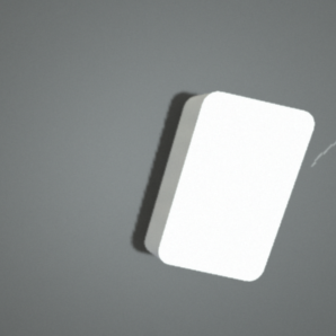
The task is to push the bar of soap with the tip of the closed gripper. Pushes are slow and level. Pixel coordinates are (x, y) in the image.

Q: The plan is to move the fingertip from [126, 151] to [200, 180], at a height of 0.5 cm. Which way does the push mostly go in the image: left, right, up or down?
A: right

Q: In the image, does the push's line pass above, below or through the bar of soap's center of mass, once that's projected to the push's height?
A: Through it

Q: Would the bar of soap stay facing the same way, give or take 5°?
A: Yes.
